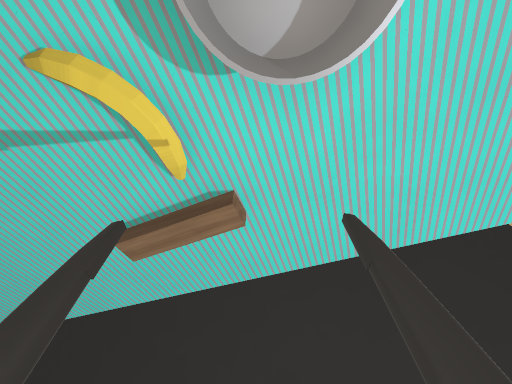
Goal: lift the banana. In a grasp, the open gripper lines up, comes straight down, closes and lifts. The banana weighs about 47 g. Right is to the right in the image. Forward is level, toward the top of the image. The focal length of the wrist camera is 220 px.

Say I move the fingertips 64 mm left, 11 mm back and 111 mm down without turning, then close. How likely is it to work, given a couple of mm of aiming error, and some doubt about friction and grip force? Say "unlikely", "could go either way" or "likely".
likely
